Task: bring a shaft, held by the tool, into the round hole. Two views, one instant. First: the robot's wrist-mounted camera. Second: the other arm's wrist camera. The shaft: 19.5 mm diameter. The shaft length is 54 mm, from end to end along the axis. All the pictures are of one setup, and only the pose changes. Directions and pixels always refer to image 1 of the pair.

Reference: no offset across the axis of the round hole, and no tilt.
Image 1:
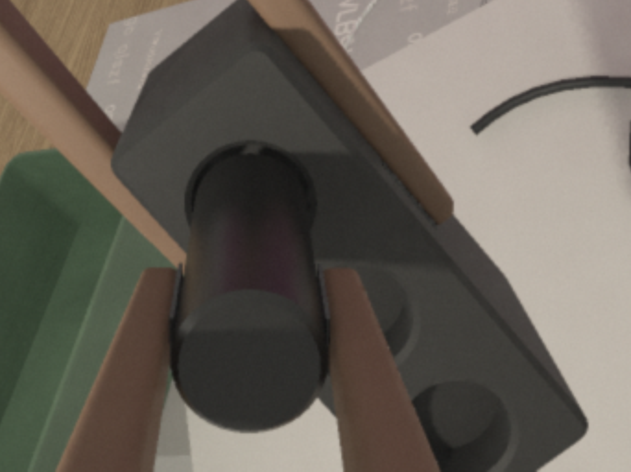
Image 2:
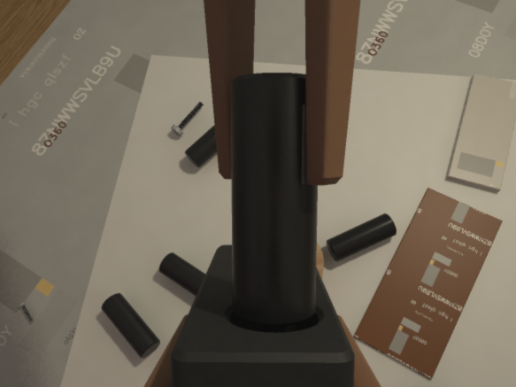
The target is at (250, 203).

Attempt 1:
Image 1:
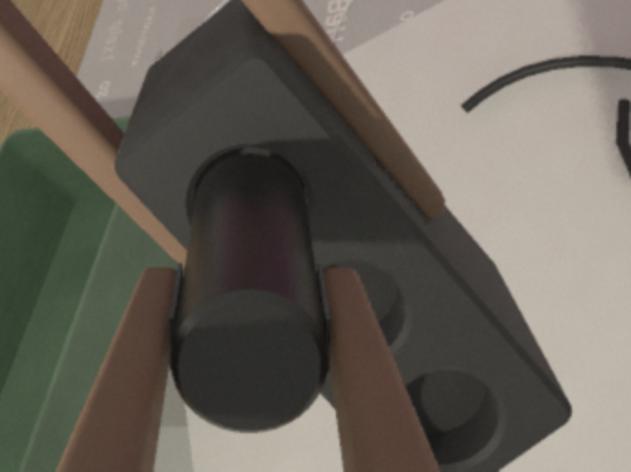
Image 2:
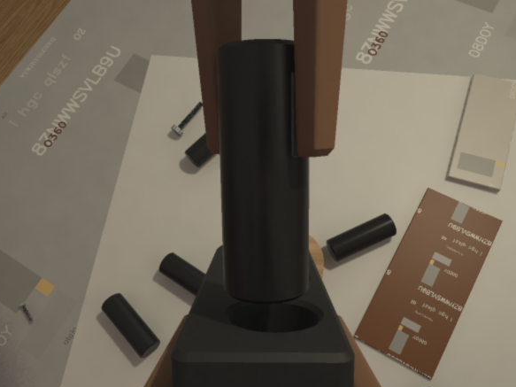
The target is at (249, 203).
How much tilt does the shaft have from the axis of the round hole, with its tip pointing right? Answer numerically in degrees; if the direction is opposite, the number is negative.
+0.5
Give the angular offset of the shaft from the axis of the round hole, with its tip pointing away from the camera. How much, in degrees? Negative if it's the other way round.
+2.0
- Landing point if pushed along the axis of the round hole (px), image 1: (250, 190)

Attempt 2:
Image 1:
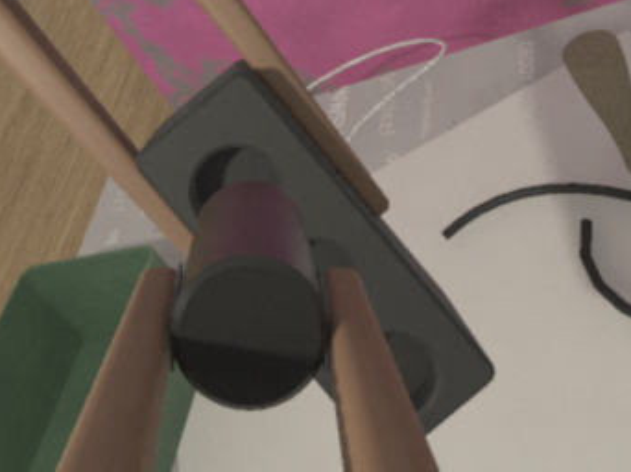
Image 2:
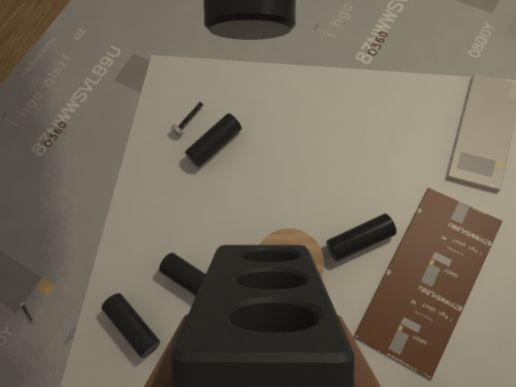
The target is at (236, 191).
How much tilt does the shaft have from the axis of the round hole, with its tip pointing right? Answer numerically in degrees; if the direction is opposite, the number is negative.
0.0
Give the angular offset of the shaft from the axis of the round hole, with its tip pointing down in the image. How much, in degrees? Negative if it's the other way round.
0.0
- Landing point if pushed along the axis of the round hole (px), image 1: (250, 173)

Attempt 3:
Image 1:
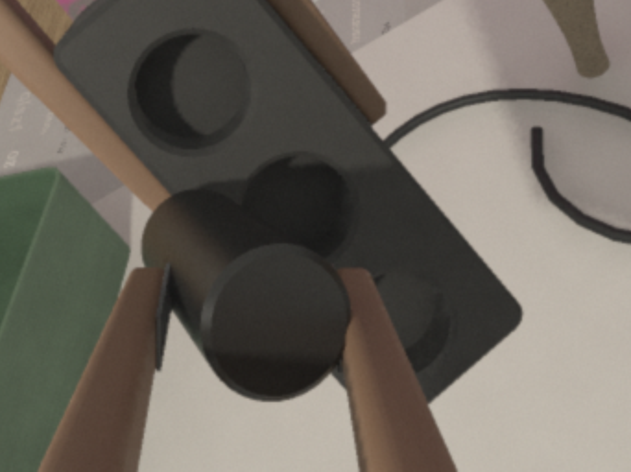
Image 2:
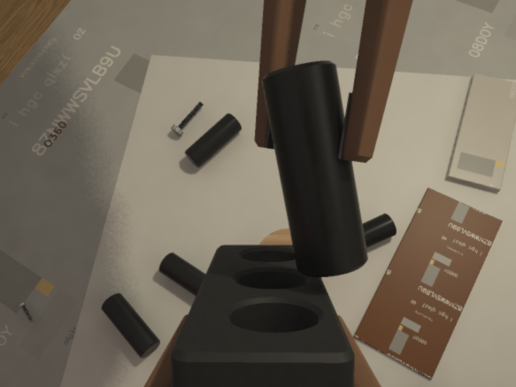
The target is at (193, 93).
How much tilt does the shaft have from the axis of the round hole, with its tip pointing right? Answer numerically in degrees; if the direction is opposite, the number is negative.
-8.3
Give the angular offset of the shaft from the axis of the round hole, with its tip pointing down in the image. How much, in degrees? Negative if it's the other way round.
+7.2
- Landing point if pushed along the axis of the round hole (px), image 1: (193, 232)

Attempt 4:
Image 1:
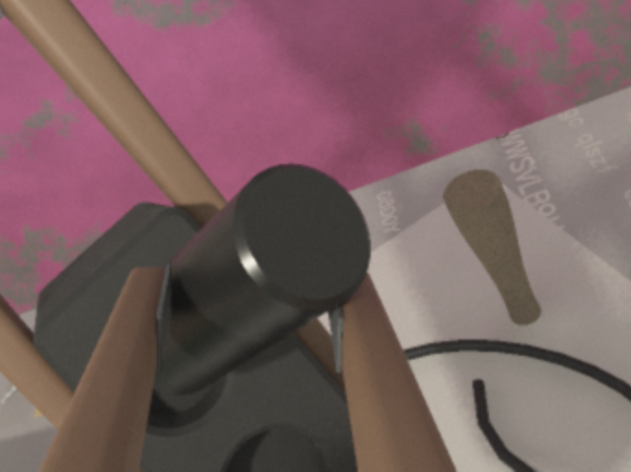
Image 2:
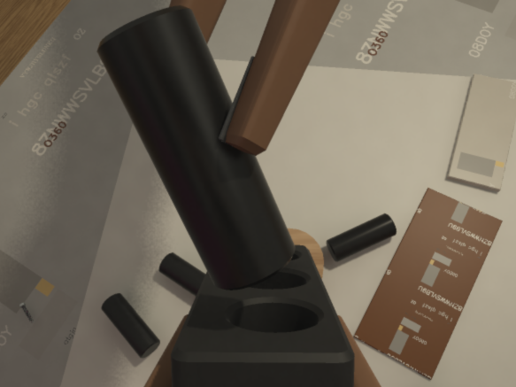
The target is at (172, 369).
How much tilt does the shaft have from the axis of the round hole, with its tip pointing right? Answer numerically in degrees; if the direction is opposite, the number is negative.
-11.4
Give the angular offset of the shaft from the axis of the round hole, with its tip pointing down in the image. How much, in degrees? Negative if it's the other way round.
+21.6
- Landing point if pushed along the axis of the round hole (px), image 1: (166, 326)

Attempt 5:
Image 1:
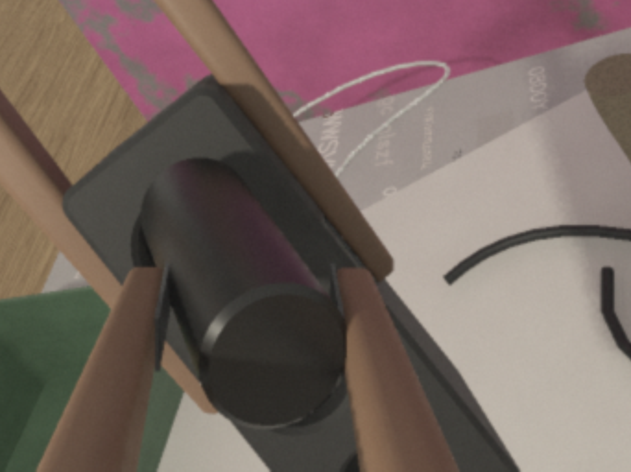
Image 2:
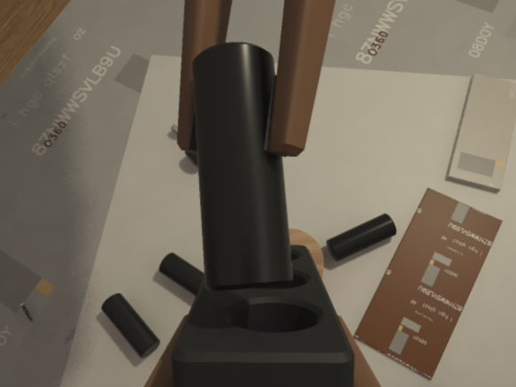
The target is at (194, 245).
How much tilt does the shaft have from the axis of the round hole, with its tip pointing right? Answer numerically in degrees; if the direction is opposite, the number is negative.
-13.9
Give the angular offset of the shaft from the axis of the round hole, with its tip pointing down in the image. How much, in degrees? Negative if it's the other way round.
-10.1
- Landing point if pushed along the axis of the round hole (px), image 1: (197, 201)
